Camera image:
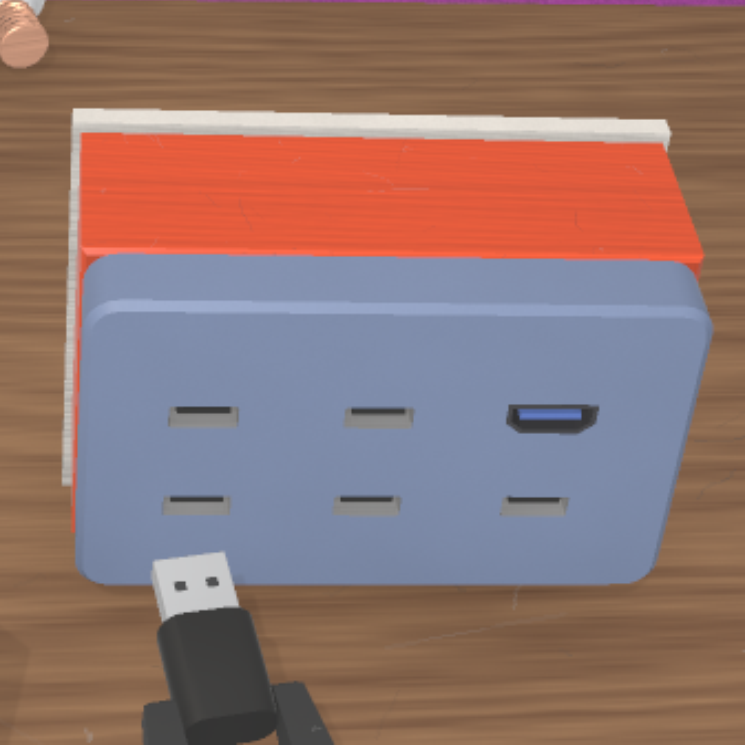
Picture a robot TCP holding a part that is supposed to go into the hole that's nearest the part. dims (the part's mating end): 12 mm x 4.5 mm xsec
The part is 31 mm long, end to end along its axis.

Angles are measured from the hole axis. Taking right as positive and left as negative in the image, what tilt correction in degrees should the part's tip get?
9°

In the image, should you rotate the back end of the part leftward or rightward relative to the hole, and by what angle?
Leftward, 9°

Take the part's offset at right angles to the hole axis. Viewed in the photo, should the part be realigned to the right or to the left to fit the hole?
Right

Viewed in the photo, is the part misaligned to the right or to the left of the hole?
Left

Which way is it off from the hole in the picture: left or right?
Left

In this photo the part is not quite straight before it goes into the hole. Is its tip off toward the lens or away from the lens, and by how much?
Toward the lens, 9°

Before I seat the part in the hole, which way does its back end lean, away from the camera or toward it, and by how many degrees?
Away from the camera, by 9 degrees.

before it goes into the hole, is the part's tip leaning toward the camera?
yes
